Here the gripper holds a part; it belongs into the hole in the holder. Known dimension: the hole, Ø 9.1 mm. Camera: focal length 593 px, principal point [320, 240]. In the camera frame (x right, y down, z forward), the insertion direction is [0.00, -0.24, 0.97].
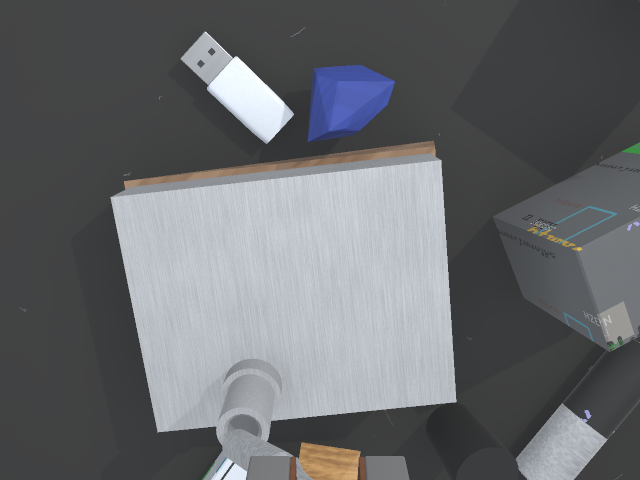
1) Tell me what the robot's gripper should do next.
Swing the part's tail end 20° to the left and 27° further from the camera, pivoting on its leading end. Shift the part 1.0 mm to the right and 3.1 mm nearer to the camera. Then push it straight in.
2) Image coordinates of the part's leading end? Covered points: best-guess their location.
[236, 444]
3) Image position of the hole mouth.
[242, 431]
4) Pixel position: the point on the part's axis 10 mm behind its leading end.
[247, 451]
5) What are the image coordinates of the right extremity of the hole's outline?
[258, 434]
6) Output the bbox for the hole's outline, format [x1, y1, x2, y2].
[226, 417, 258, 445]
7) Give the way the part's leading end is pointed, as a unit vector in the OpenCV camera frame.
[-0.43, 0.12, 0.89]
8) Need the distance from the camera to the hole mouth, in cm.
18.1 cm
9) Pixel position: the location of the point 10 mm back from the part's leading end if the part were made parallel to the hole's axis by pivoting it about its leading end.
[231, 465]
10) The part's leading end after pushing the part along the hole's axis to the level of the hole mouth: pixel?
[237, 440]
